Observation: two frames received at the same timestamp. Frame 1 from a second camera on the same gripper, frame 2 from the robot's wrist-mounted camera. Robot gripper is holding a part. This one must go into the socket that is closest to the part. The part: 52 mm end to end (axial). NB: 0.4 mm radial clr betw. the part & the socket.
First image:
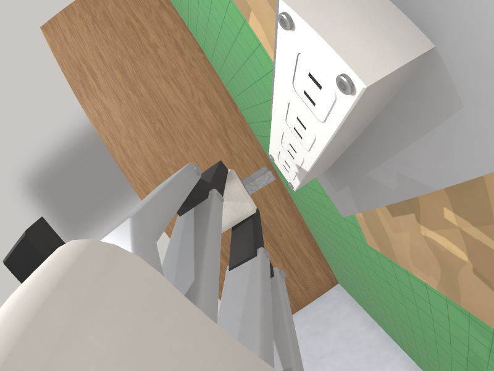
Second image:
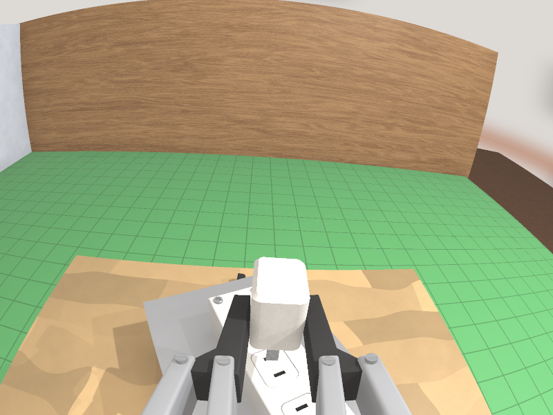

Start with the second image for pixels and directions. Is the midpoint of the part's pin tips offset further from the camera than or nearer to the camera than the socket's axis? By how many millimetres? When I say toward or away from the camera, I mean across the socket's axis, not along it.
nearer, 2 mm
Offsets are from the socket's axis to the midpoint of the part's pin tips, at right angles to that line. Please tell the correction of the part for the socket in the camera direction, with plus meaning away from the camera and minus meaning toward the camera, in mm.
+2 mm
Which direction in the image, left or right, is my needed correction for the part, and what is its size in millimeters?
Right, 3 mm
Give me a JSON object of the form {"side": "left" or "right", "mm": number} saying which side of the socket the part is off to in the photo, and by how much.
{"side": "left", "mm": 3}
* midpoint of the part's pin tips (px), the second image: [271, 350]
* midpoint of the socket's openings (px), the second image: [274, 365]
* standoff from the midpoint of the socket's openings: 18 mm
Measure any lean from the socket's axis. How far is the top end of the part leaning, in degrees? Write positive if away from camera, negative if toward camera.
+4°
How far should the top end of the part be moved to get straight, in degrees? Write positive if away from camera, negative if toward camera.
-4°
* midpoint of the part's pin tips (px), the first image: [270, 171]
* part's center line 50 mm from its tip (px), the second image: [280, 279]
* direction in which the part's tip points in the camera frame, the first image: [0.85, -0.53, -0.01]
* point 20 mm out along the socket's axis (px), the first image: [264, 169]
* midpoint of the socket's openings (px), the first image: [291, 151]
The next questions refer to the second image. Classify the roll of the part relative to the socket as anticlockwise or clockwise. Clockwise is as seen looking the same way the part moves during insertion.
clockwise
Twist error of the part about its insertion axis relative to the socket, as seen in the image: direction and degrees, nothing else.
clockwise 28°
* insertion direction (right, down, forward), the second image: [-0.08, 0.87, 0.48]
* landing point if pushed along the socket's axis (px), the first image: [295, 155]
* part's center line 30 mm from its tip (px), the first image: [227, 198]
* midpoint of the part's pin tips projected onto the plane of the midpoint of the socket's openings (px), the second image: [269, 368]
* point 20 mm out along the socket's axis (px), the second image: [277, 346]
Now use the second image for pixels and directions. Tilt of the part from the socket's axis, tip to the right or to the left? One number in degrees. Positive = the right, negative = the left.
0
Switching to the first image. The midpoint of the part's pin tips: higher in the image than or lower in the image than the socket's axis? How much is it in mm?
lower, 3 mm
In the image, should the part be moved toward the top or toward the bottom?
Top
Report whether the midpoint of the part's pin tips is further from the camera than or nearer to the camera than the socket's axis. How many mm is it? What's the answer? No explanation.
nearer, 1 mm
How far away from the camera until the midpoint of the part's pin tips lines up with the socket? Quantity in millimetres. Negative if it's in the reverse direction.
+1
